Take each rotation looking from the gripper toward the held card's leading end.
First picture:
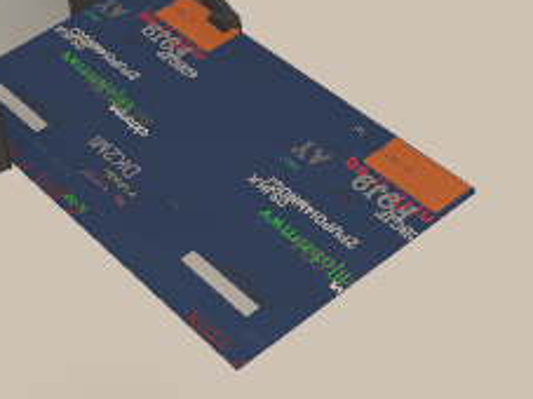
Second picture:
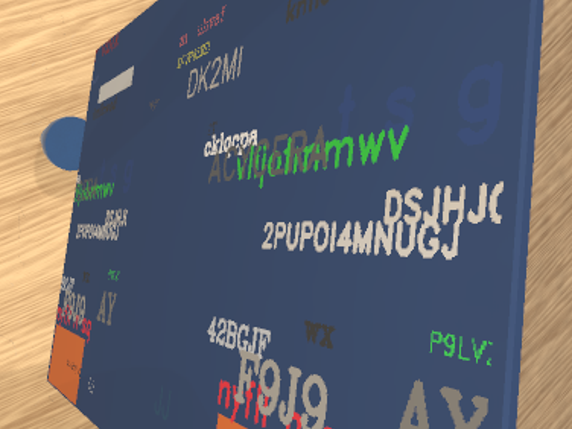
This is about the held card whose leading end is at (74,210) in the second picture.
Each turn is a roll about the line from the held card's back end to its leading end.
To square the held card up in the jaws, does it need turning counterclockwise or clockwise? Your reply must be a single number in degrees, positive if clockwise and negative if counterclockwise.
-10
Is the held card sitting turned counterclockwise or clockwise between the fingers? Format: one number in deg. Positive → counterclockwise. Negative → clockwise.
-10
